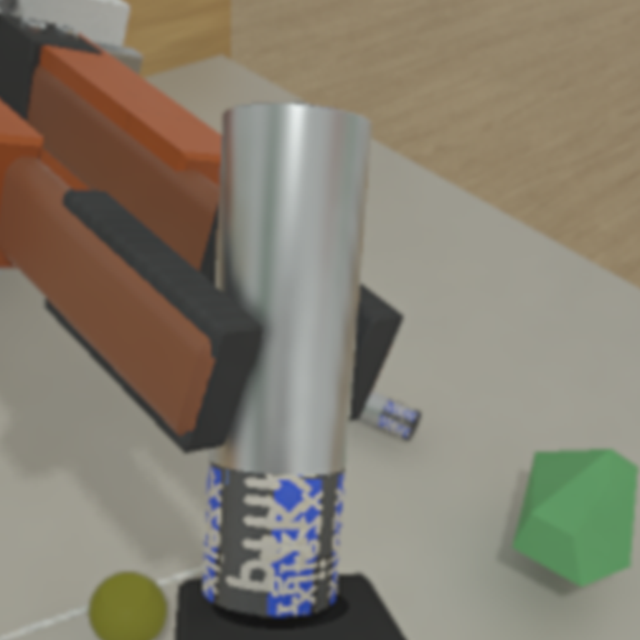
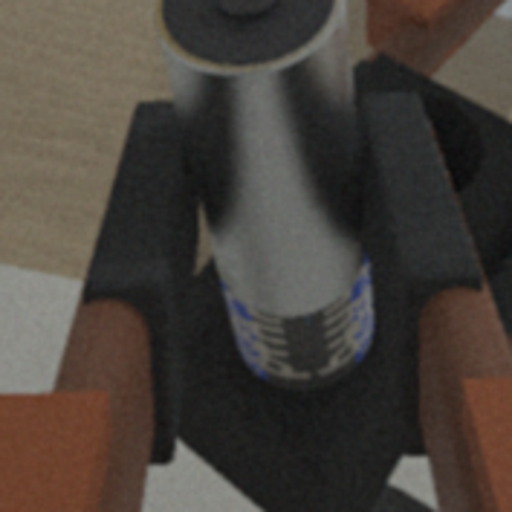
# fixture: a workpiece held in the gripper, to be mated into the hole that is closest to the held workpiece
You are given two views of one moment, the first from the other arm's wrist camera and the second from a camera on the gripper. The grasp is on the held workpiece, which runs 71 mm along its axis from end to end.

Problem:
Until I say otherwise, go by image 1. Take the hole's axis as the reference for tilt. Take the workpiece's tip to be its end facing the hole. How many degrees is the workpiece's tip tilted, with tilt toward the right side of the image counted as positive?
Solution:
-4°

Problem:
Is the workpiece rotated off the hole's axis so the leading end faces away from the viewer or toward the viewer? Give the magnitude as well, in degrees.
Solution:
0°

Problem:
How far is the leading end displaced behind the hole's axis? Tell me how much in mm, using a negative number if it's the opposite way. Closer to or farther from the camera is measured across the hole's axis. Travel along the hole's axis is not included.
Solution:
2.0

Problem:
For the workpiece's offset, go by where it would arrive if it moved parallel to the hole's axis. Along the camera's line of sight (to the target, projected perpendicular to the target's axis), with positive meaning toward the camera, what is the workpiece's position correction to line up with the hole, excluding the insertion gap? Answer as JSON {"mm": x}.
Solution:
{"mm": 2.0}

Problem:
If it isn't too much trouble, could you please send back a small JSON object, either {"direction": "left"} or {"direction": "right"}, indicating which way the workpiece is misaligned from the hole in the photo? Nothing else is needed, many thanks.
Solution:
{"direction": "left"}
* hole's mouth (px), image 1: (280, 605)
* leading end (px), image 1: (269, 594)
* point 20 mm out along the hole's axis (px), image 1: (280, 479)
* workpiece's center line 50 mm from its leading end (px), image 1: (288, 266)
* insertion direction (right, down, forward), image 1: [0.00, 0.97, 0.23]
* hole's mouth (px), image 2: (303, 305)
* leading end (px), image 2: (303, 319)
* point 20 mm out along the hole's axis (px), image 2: (297, 239)
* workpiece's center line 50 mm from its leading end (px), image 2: (268, 112)
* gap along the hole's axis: 1.1 mm
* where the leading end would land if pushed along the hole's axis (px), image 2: (304, 323)
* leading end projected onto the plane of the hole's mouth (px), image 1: (269, 601)
